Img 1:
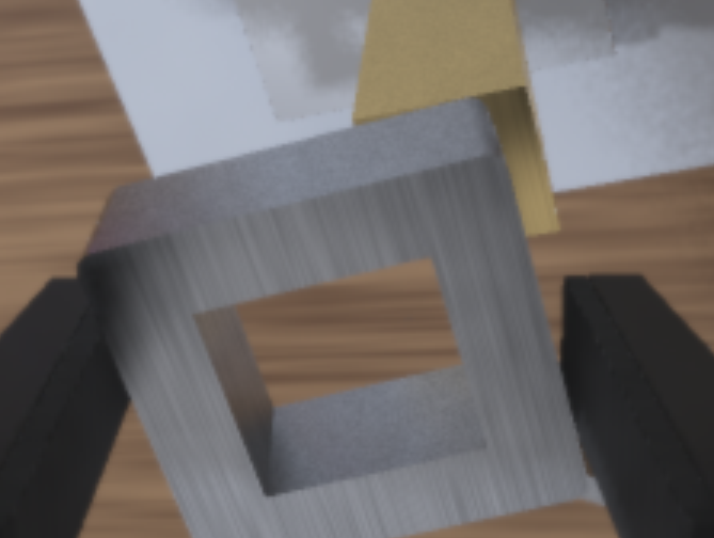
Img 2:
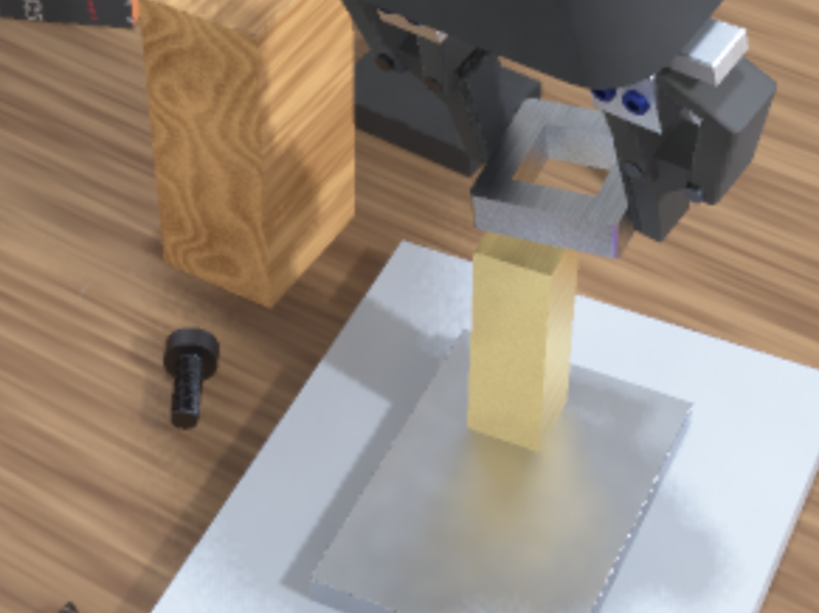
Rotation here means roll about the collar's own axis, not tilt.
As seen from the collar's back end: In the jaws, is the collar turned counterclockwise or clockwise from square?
counterclockwise

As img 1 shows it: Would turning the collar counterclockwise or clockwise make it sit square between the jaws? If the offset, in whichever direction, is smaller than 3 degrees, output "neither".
clockwise

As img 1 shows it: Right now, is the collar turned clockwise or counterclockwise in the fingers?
counterclockwise

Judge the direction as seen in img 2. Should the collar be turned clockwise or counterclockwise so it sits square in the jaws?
clockwise
